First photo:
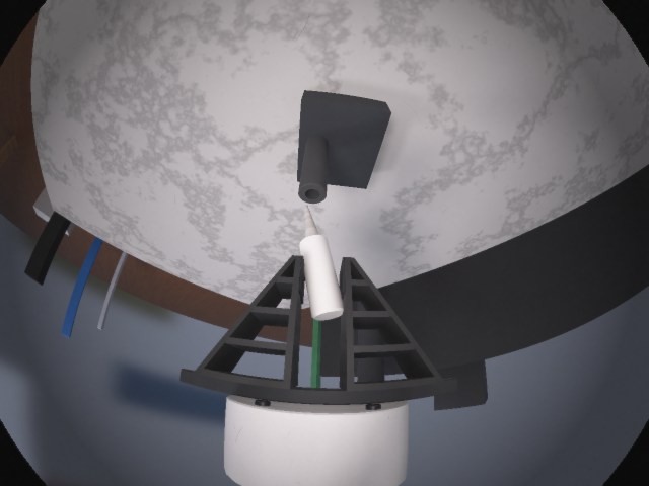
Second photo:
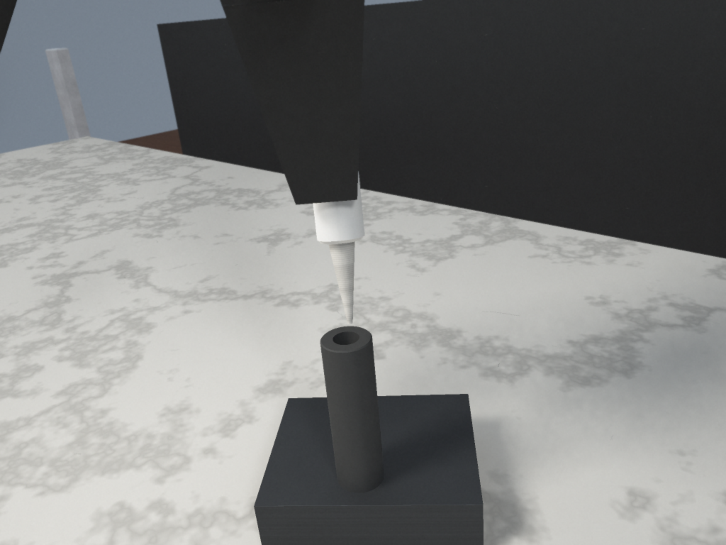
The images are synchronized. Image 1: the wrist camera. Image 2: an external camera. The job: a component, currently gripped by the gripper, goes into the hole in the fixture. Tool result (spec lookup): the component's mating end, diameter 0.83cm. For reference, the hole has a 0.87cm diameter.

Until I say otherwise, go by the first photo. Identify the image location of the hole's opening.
[312, 194]

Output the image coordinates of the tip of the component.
[306, 205]

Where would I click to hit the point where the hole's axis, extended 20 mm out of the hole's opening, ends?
[310, 220]

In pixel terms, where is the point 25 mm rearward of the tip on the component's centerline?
[313, 239]

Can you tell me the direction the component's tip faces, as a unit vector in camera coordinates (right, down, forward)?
[-0.19, -0.81, 0.55]

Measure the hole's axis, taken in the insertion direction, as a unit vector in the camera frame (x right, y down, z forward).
[0.03, -0.84, 0.55]

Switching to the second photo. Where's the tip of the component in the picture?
[350, 323]

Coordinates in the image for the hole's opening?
[346, 338]

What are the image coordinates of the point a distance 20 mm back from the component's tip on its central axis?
[343, 260]

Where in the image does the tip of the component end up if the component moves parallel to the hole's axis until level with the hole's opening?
[352, 342]

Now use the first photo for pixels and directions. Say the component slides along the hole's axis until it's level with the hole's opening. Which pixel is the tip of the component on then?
[307, 196]

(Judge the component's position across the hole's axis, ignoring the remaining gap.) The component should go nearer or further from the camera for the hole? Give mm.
Nearer, 2.3 mm.

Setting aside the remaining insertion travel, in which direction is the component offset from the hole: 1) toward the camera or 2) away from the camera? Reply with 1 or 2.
2

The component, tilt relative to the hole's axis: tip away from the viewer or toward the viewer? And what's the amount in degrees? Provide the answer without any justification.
2° away

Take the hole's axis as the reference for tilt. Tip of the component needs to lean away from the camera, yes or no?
No

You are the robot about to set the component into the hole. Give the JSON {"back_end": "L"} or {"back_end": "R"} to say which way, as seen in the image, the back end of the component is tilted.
{"back_end": "R"}
